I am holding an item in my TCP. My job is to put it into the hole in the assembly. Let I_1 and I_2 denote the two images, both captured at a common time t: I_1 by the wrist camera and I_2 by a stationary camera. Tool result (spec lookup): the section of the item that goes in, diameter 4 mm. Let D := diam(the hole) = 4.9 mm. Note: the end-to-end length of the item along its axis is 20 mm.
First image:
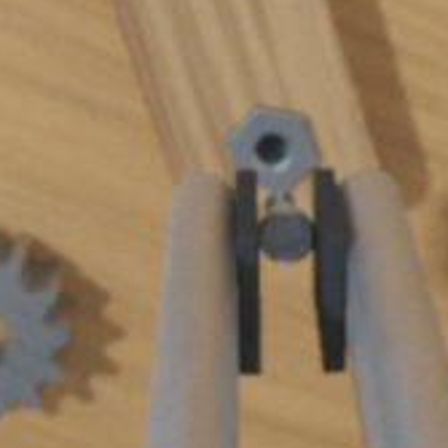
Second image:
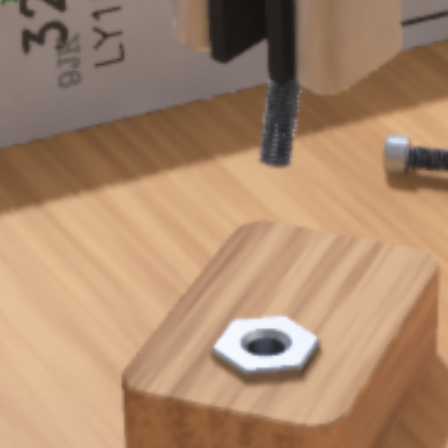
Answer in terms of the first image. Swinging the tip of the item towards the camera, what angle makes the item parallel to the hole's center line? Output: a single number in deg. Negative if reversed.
+12
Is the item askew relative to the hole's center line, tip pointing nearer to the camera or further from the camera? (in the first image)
further
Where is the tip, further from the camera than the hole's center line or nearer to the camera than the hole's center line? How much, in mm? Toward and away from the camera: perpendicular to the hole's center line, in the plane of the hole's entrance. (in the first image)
1.9 mm nearer
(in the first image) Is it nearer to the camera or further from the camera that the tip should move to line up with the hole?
further
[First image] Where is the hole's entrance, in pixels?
(271, 151)
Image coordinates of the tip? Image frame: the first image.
(279, 205)
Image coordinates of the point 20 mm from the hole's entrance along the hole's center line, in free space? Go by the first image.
(276, 203)
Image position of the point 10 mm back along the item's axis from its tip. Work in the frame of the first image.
(282, 220)
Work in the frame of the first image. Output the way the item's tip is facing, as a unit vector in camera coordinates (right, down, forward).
[-0.01, 0.04, 1.00]
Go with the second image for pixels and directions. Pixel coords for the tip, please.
(274, 162)
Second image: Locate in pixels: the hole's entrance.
(265, 342)
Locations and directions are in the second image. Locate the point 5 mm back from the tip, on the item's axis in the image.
(279, 123)
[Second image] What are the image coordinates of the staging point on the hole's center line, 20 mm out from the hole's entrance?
(264, 206)
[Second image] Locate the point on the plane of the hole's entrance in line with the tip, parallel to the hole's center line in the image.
(276, 336)
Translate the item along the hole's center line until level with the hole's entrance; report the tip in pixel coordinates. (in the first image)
(272, 139)
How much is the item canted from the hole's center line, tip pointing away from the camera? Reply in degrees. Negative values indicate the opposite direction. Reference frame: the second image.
-9
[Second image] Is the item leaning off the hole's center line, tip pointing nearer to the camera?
yes
